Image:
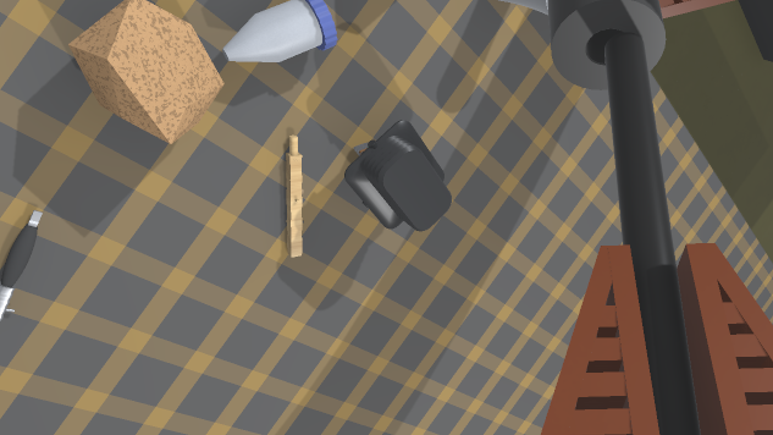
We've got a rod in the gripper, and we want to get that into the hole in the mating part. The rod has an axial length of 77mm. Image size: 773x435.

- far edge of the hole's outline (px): (610, 63)

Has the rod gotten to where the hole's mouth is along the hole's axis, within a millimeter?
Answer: yes
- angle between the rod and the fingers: 3°
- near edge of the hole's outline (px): (605, 30)
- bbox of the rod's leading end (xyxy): [604, 32, 644, 64]
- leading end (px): (624, 48)
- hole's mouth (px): (608, 47)
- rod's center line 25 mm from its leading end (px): (636, 150)

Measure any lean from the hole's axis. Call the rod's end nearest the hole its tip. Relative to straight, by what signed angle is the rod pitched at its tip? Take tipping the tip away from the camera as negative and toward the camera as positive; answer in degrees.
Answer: -2°
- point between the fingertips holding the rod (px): (648, 273)
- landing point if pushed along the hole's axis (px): (624, 46)

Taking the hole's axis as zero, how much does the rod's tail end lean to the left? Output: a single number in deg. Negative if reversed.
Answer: 1

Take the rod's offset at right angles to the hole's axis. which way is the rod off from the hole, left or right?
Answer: right

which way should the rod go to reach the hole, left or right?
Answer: left
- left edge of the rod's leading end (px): (604, 52)
